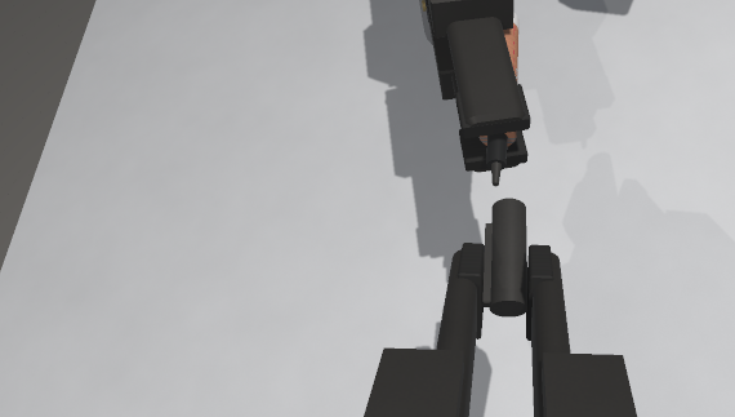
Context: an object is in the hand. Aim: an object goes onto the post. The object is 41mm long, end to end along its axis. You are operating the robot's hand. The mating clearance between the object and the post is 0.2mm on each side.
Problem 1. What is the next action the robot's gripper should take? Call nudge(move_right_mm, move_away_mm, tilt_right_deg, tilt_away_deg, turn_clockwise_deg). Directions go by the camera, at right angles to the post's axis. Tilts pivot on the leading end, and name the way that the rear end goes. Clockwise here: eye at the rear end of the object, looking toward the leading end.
nudge(-5.4, 4.3, -1, 5, 0)
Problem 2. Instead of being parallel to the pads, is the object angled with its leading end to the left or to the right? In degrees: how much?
1.1° left
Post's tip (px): (495, 184)
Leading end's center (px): (509, 207)
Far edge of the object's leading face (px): (508, 217)
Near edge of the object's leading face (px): (509, 197)
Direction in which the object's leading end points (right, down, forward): [0.00, -0.83, 0.56]
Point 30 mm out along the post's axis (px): (492, 254)
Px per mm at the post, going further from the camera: 1.4
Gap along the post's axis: 12.8 mm
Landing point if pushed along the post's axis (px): (509, 178)
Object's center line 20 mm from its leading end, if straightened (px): (507, 257)
